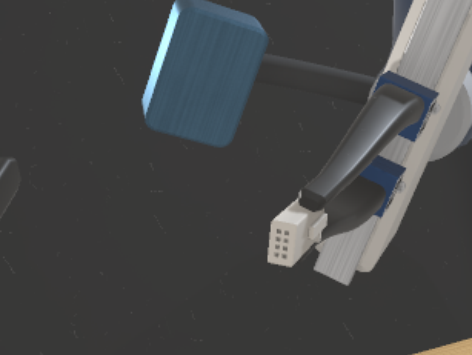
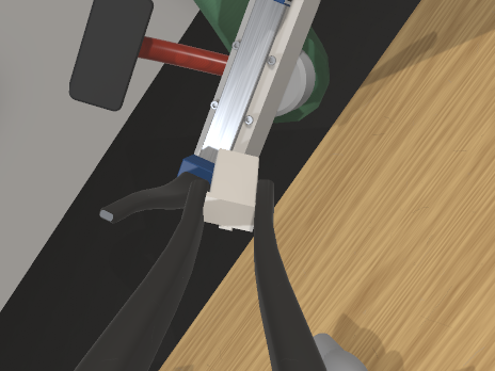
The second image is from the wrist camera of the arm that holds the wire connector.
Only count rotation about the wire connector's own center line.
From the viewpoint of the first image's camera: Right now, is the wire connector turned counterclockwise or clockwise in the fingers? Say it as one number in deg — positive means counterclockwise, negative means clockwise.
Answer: 15.4
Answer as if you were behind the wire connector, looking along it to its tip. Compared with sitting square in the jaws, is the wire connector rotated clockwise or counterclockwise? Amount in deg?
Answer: Clockwise, 15.4 deg
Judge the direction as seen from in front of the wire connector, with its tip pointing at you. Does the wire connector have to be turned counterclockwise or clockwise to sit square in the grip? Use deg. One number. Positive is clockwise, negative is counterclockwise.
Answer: 15.4
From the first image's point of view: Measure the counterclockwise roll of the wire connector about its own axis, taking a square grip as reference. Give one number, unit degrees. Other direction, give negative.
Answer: 15.4
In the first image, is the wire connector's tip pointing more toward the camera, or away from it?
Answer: Toward
